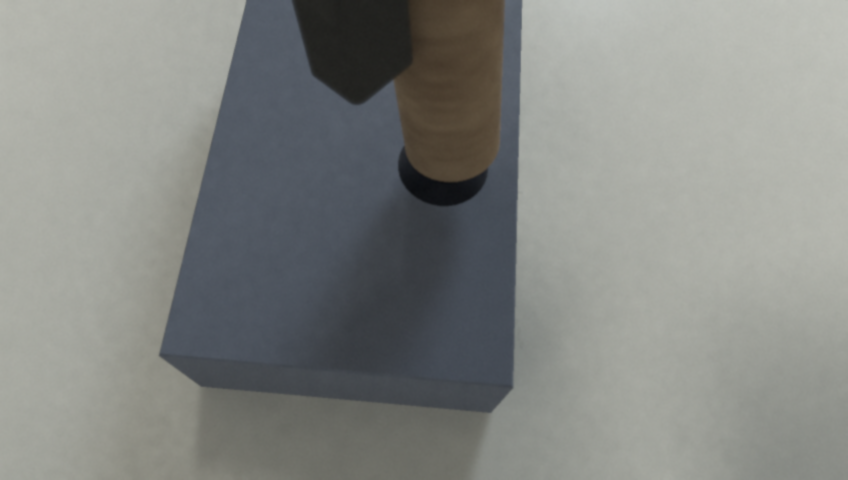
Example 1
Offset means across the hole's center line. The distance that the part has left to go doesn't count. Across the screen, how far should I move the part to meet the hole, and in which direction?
1 mm to the left
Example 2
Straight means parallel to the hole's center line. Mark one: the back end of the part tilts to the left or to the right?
left
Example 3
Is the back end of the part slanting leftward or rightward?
It slants leftward.
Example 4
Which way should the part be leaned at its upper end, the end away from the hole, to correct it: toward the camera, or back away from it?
Toward the camera
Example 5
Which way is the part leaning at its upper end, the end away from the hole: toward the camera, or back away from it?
Back away from it
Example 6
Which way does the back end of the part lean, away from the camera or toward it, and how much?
Away from the camera, 4.0 degrees.
